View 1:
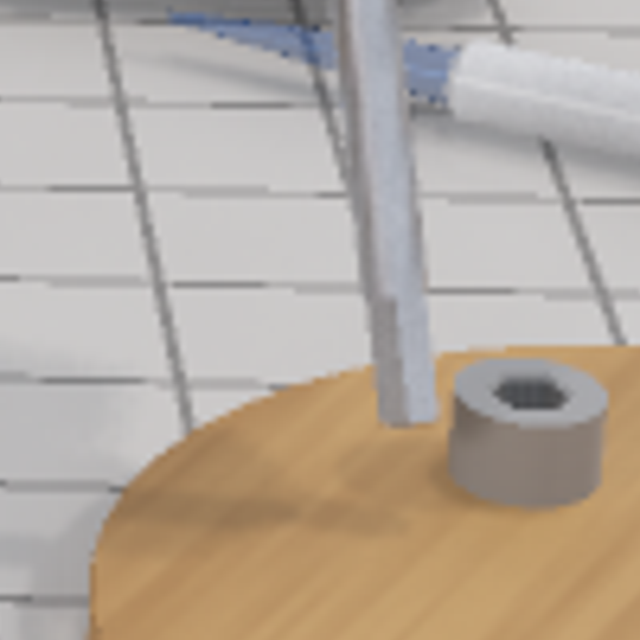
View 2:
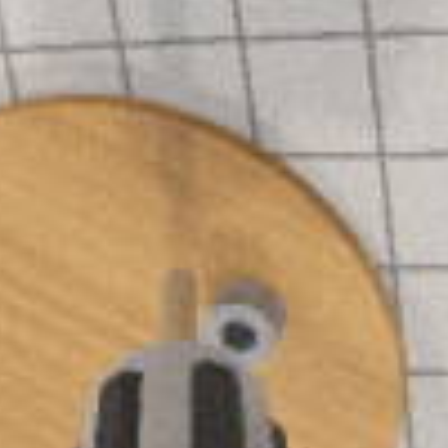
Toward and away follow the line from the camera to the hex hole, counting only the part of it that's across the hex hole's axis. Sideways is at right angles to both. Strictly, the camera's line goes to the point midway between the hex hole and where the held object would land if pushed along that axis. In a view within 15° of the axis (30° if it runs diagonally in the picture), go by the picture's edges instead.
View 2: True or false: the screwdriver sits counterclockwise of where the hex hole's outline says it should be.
True.
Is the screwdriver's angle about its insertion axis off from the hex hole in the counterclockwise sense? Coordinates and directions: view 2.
Yes.
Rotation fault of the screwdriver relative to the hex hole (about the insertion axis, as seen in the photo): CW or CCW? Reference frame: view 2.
CCW
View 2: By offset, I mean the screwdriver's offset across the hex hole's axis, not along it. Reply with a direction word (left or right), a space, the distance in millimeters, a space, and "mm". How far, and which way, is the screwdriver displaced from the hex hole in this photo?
left 11.5 mm
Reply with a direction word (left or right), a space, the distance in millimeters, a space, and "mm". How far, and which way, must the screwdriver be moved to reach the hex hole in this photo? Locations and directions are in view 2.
right 11.5 mm
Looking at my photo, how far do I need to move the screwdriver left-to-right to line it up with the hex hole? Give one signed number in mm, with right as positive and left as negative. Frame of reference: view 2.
+11.5 mm
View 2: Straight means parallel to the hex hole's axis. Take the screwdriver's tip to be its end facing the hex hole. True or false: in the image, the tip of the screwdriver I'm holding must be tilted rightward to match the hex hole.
True
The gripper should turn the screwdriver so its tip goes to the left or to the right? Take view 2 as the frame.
So the tip goes to the right.
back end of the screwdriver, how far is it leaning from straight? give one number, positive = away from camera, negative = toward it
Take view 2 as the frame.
-16°
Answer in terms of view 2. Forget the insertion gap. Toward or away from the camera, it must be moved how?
Away from the camera
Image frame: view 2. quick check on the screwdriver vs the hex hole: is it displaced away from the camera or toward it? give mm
toward the camera, 4.5 mm
